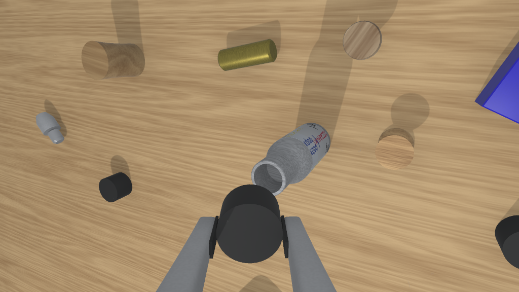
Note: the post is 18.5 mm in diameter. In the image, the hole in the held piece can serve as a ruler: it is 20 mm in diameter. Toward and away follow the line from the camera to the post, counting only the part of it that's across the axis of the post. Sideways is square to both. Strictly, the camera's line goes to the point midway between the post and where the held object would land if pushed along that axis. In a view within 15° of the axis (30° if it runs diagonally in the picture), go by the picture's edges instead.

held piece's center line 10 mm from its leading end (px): (249, 223)
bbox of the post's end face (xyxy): [250, 160, 285, 196]
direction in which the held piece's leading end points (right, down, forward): [-0.01, -0.26, 0.96]
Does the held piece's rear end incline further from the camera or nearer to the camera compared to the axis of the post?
nearer
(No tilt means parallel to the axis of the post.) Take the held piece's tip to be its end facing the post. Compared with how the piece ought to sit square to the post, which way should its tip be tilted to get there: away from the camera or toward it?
Toward it
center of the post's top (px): (267, 178)
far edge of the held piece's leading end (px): (232, 231)
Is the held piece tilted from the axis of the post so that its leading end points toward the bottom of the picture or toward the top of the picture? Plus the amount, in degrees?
18 degrees up
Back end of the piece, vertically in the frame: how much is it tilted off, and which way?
18°, down
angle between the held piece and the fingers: 0 degrees
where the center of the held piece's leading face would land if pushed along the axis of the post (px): (273, 189)
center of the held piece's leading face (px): (250, 211)
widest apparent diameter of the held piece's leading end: 58 px
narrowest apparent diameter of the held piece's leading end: 52 px
